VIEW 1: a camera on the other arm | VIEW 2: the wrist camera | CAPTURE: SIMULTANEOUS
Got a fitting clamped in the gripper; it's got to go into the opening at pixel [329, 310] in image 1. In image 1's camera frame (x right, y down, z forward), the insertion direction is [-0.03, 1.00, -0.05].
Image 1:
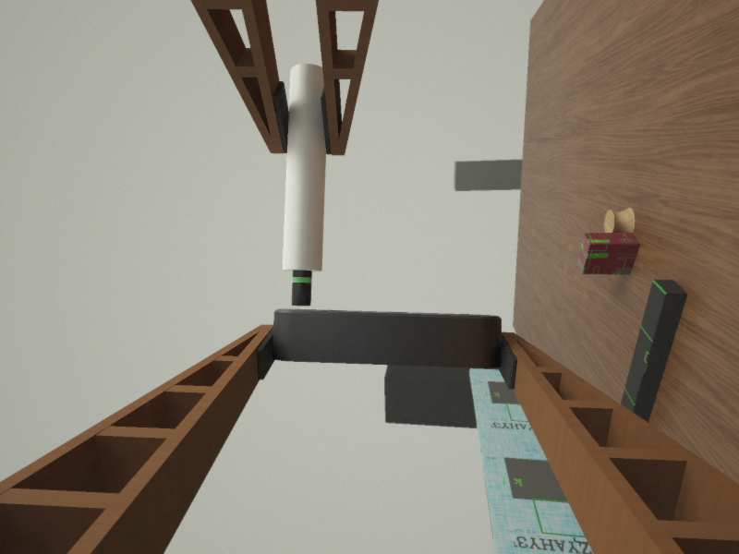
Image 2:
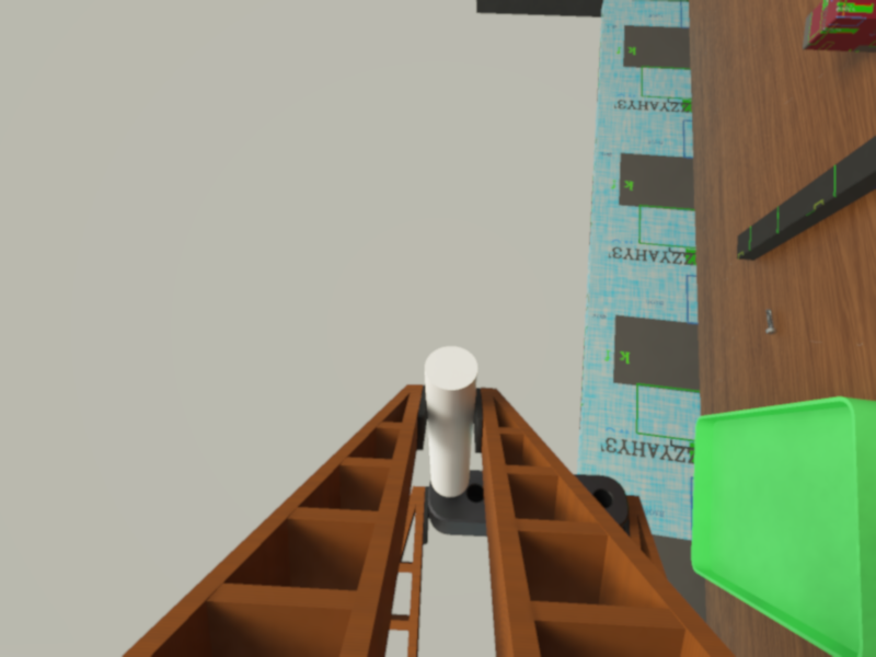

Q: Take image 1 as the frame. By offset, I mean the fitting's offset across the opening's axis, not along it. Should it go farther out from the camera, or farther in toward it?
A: Farther in toward the camera, 1.2 mm.

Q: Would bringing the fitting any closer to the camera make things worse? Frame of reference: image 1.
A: No
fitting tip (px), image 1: (301, 305)
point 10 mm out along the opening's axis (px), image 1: (330, 281)
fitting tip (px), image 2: (450, 491)
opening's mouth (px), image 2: (476, 492)
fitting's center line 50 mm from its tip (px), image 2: (450, 426)
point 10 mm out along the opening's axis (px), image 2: (477, 482)
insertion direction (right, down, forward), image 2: [0.01, 0.63, 0.77]
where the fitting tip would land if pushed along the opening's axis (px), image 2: (450, 492)
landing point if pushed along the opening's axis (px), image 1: (300, 309)
